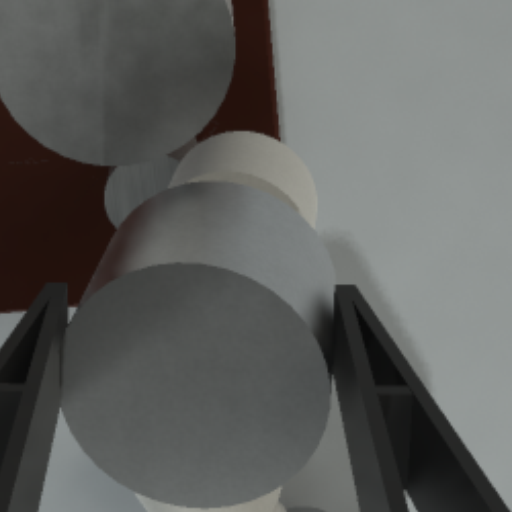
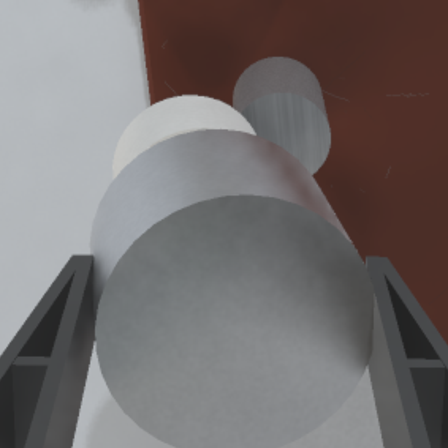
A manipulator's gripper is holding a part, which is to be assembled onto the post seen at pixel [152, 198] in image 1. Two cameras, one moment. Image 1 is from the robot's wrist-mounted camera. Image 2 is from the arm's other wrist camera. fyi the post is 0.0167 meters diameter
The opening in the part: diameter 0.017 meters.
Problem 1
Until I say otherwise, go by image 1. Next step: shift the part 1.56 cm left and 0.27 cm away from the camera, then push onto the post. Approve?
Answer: Not yet. Swing the part's back end 8 degrees right, pivoting on its leading end. Then make that move, and push it straight on.
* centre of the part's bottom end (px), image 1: (243, 200)
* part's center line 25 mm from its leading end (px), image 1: (225, 264)
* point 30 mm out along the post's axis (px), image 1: (143, 269)
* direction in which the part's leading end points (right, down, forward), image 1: [0.13, -0.29, 0.95]
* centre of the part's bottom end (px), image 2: (188, 167)
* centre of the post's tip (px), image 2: (281, 139)
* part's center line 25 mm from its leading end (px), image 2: (205, 222)
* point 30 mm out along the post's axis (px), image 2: (289, 206)
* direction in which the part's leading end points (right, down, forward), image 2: [-0.14, -0.23, 0.96]
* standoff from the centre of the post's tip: 0.71 cm
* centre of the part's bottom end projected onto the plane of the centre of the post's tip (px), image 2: (189, 152)
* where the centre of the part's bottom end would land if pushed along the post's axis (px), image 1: (242, 185)
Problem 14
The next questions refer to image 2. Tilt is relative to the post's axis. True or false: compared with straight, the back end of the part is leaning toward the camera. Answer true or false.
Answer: true
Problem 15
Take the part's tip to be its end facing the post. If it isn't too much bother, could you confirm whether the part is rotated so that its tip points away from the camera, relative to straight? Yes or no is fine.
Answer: Yes
